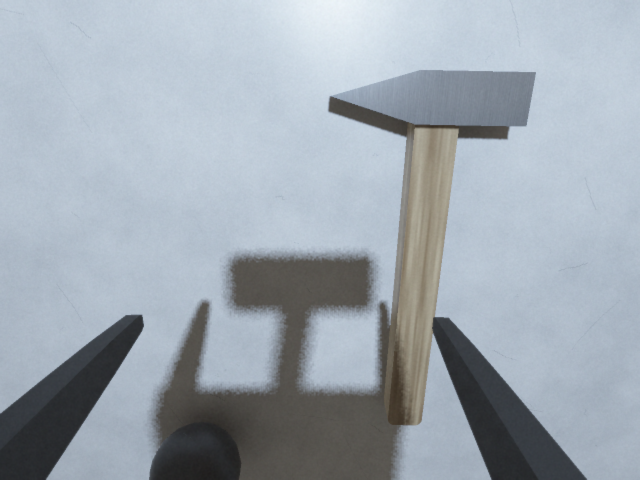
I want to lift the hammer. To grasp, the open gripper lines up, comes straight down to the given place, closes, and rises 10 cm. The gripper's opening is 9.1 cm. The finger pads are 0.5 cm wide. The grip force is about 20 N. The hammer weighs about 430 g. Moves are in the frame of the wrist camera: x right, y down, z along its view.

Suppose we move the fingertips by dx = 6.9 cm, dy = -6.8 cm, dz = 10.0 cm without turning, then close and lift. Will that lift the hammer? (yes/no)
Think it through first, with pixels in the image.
Open fingertips: (344, 163) and (507, 164)
Their height above the table: 0.6 cm
Way in: clear.
The fingers overlap it by 1.3 cm from their tips.
Width at the pads: 2.2 cm
Once gripped, the pads press on it head-on.
Weight: about 430 g
Center of mass: (439, 123), 2.2 cm horizontally from the middle of where it's gripped
The pads can hold that.
Answer: yes

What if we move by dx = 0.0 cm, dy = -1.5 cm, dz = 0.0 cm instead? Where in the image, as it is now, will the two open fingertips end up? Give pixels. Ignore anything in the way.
(144, 271) and (433, 273)

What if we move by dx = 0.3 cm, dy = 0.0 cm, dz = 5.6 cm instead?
(204, 295) and (405, 297)

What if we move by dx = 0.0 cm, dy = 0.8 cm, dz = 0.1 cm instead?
(143, 346) and (432, 348)

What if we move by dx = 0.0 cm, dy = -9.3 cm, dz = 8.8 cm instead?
(215, 112) and (386, 114)

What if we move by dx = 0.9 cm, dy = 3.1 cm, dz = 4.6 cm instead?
(211, 371) and (424, 372)

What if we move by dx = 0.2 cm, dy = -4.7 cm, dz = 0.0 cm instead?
(148, 171) and (437, 173)

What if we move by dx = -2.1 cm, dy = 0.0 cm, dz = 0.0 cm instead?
(75, 320) and (364, 322)

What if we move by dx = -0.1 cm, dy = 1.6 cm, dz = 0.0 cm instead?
(140, 371) and (429, 373)
